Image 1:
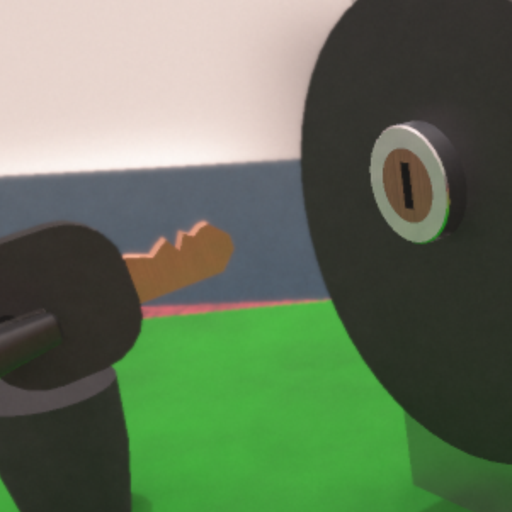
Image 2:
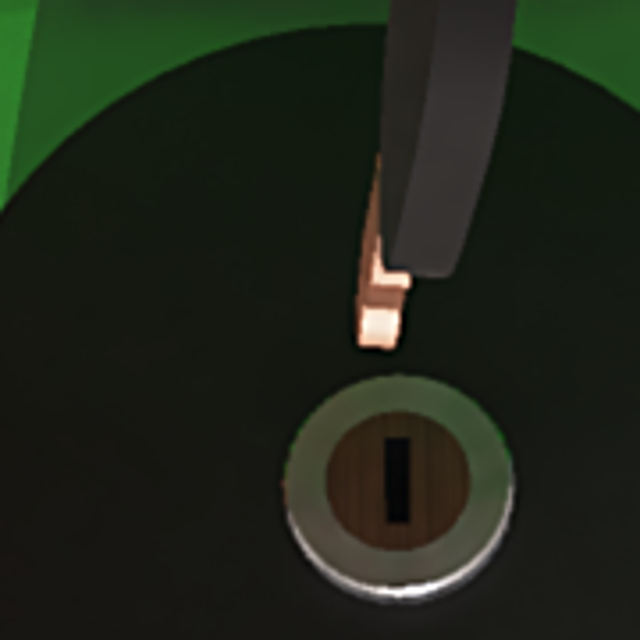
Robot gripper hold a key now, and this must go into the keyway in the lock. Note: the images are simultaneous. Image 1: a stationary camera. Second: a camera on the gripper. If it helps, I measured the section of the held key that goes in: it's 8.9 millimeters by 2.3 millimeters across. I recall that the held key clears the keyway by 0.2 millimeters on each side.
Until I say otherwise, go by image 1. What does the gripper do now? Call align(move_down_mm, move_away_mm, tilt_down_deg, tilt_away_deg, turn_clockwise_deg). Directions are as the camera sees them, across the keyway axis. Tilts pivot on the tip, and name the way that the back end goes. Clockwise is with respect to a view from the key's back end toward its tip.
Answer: align(-0.8, -0.3, -5, -12, -1)
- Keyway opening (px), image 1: [407, 185]
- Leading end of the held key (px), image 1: [229, 240]
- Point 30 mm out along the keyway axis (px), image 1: [280, 221]
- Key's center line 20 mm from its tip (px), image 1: [117, 282]
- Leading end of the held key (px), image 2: [373, 312]
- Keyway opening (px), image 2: [397, 480]
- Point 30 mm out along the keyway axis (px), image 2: [380, 375]
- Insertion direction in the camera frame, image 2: [0.00, 0.37, 0.93]
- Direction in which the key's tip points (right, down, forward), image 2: [-0.17, 0.49, 0.86]
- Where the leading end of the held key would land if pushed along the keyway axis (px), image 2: [398, 472]
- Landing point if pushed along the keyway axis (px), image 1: [407, 189]
